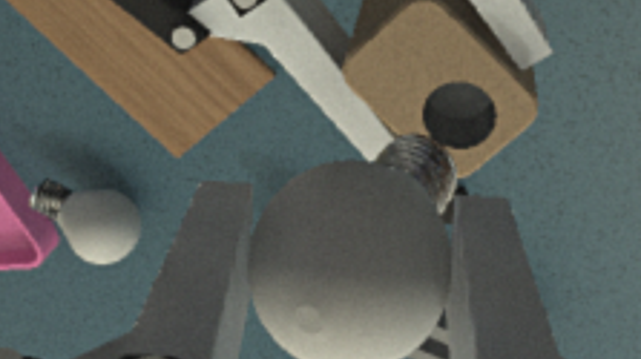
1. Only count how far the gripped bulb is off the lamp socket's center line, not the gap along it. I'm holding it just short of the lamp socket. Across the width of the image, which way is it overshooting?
To the left.
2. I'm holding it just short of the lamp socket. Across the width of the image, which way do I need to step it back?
To the right.
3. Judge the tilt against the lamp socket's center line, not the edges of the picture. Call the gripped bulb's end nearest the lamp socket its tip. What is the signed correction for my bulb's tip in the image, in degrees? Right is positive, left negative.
-16°
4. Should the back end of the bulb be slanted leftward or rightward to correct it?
It should be slanted rightward.
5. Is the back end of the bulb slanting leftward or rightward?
It slants leftward.
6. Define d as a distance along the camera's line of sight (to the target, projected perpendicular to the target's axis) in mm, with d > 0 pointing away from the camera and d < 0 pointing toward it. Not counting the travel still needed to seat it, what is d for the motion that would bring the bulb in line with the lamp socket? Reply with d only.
3.3
